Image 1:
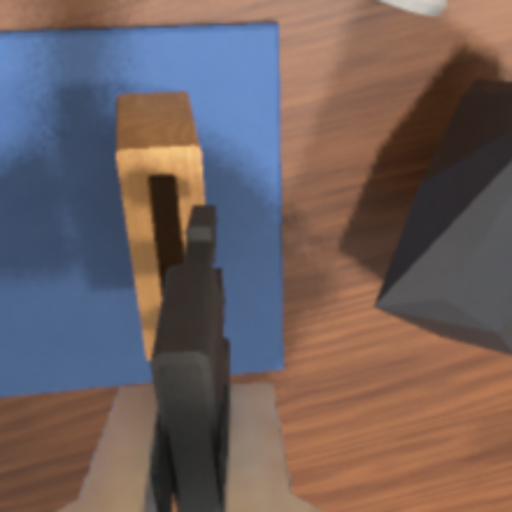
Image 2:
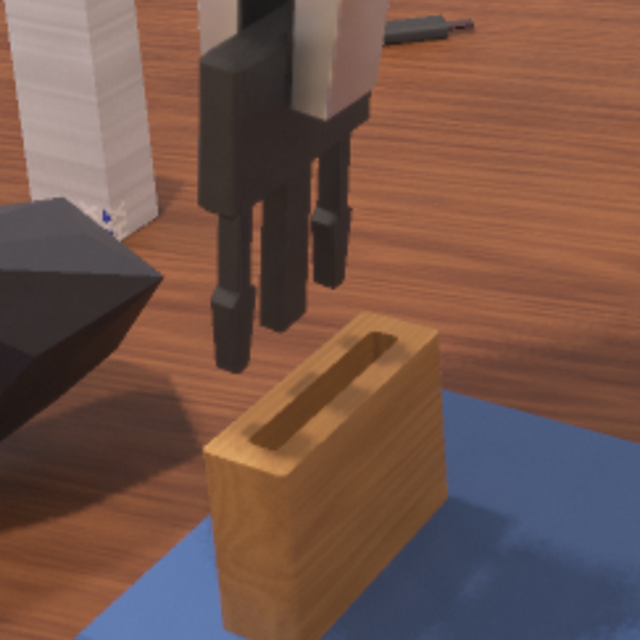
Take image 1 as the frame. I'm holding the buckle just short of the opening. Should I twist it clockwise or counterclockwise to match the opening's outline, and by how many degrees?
Clockwise, 2 degrees.

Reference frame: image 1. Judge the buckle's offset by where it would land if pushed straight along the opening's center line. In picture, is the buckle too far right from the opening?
Yes

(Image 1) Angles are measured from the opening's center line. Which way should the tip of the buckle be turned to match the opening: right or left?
Left

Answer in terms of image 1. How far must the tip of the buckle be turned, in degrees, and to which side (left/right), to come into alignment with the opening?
7 degrees, left

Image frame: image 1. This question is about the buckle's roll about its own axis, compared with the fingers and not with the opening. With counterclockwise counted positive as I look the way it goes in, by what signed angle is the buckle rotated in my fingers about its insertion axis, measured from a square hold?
2°
